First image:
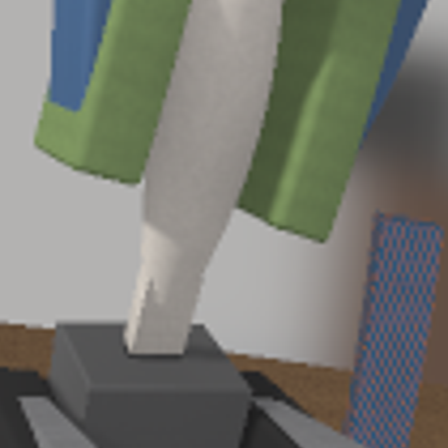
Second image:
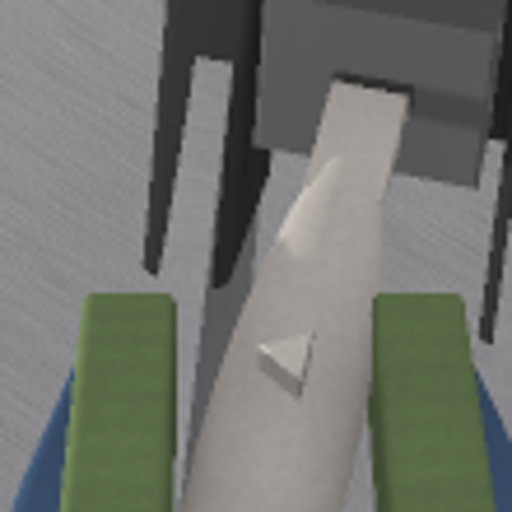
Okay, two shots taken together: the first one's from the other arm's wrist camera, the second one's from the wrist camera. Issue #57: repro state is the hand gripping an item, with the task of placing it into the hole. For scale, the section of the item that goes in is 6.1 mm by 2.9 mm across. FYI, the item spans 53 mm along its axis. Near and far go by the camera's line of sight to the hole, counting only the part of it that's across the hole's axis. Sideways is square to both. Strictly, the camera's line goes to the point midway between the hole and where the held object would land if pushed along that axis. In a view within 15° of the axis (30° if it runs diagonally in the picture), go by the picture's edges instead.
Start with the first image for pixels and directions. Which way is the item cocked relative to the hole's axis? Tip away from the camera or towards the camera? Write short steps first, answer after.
If it were straight, the item would be seen about 65° from end-on
It's seen about 52° from end-on
Its tail end leans 65 - 52 = 13° towards the camera, so its tip points away from the camera
Answer: away
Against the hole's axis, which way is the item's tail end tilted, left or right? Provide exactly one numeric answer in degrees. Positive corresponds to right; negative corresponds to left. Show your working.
Tip at x=153, y=346
30 mm back along its center line: x=211, y=101
If it were straight, that would be at x=193, y=77
The difference has a component of 19.8 px right
At about 10.34 px/mm, that's 19.8 / 10.34 = 1.9 mm
Its tail end leans asin(1.9 / 30) = 4° that way, so its tip points left
Answer: +4
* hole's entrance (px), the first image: x=152, y=352
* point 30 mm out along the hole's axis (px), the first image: x=193, y=83
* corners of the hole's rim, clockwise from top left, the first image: x=121, y=345, x=174, y=346, x=183, y=359, x=129, y=358
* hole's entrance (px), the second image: x=371, y=95
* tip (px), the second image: x=370, y=99
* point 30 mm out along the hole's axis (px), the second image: x=297, y=368
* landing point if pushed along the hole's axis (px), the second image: x=371, y=94
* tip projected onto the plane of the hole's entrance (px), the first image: x=152, y=351
